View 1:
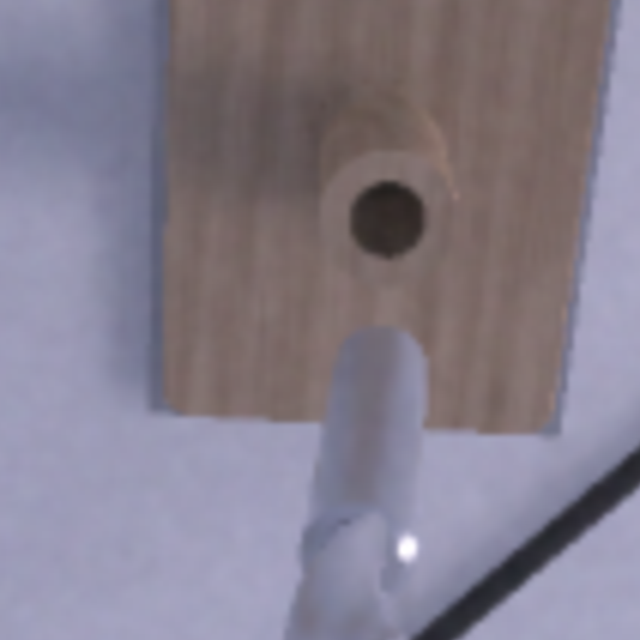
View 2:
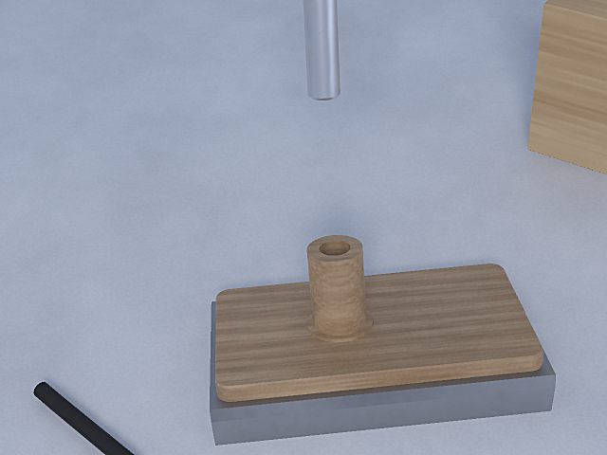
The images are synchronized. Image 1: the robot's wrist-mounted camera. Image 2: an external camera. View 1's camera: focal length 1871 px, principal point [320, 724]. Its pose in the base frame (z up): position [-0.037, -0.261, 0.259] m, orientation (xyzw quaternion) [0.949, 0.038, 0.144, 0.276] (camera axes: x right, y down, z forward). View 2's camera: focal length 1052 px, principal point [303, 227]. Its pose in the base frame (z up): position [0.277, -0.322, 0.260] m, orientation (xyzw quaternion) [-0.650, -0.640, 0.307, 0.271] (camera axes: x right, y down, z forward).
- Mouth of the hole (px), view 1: [388, 220]
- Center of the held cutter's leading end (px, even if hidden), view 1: [380, 366]
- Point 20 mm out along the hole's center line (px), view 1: [393, 274]
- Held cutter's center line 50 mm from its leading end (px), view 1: [353, 585]
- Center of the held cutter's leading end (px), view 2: [324, 96]
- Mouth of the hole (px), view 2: [334, 248]
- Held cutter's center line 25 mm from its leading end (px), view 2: [320, 10]
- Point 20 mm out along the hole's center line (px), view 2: [330, 189]
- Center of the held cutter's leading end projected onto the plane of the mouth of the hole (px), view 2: [334, 244]
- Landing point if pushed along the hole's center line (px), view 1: [370, 218]
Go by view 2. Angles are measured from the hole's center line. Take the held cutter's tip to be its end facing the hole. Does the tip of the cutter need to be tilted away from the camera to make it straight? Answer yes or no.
yes
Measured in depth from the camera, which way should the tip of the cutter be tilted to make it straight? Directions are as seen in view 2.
Away from the camera
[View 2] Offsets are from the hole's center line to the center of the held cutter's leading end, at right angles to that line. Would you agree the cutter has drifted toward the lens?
No
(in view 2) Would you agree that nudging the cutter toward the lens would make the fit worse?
No
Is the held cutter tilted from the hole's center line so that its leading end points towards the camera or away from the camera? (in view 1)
Away
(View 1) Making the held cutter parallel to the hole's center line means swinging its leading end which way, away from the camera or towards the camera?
Towards
